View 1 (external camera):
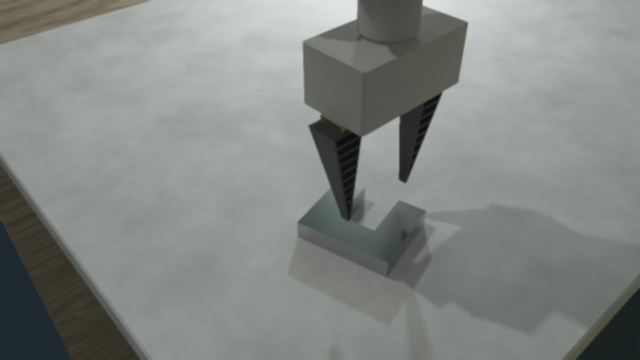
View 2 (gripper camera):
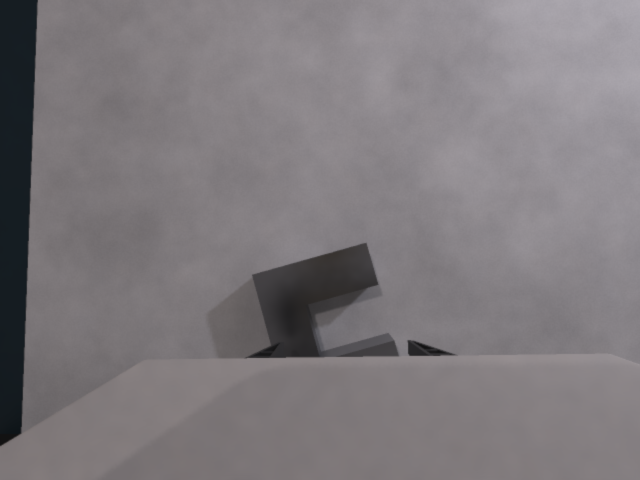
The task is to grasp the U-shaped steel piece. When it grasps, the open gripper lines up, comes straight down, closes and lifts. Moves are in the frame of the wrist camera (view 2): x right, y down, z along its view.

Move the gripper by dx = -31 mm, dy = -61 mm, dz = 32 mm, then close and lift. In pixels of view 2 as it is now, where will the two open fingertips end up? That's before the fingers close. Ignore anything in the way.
(239, 232) and (343, 230)

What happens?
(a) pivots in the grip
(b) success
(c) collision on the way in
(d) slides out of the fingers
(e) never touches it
e

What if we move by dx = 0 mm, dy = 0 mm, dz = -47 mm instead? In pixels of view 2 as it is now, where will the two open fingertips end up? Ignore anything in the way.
(269, 392) and (443, 390)

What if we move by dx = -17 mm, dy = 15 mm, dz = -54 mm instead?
(216, 444) and (401, 443)

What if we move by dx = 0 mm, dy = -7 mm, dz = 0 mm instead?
(283, 335) and (407, 333)

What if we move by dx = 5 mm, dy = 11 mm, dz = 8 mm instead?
(294, 363) and (413, 362)

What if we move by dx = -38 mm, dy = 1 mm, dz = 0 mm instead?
(210, 351) and (334, 349)
